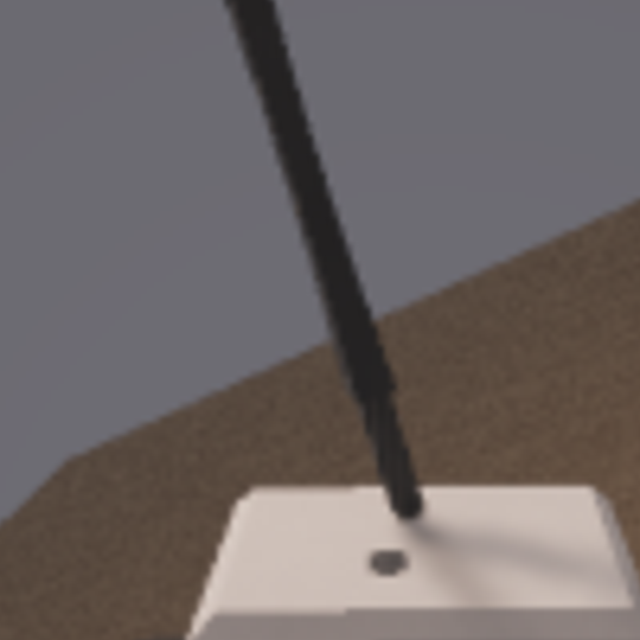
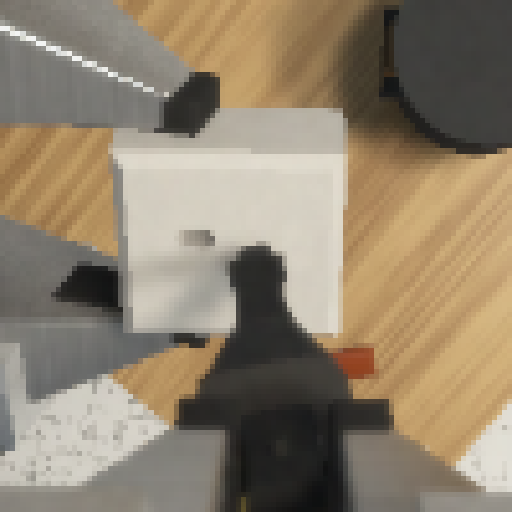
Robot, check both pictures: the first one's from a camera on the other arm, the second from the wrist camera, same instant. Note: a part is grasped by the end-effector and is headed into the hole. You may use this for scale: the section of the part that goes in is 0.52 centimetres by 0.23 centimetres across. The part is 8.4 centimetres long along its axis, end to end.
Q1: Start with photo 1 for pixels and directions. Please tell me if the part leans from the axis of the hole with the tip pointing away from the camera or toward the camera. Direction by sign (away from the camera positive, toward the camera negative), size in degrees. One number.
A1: -4
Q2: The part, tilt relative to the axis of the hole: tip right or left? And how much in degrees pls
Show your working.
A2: Tip at [409, 513]
30 mm back along its center line: [280, 101]
If it were straight, that would be at [403, 81]
The difference has a component of 124.3 px left
At about 14.84 px/mm, that's 124.3 / 14.84 = 8.4 mm
Its back end leans asin(8.4 / 30) = 16° that way, so its tip points right
Final answer: 16° right
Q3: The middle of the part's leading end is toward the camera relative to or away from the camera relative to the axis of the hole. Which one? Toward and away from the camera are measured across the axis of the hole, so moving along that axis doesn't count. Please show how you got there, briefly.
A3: Photo 1: tip at [409, 513], hole at [388, 562]
Photo 2: tip at [254, 251], hole at [194, 238]
Let g be the gap along the axis, d the offset away from photo 1's camera, and s the offset to the right in photo 1
s ≈ 1.6 mm
In photo 1 it looks 3.5 mm out along the axis: 0.95 g + 0.31 d = 3.5
In photo 2 it looks 8.5 mm across the axis (right is positive): 0.99 d + 0.15 s = 8.5
Solving: g = 1.0 mm, d = 8.3 mm
Final answer: away
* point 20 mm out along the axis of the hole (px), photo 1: [382, 267]
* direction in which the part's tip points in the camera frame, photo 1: [0.29, 0.91, 0.30]
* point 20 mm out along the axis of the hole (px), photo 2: [185, 316]
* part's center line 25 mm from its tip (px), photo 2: [260, 301]
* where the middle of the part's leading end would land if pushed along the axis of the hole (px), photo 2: [254, 248]
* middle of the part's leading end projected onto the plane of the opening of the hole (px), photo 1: [409, 526]
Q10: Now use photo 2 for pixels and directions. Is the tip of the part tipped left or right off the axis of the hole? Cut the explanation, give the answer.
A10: left
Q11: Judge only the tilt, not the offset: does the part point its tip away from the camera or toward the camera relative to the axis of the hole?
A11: away
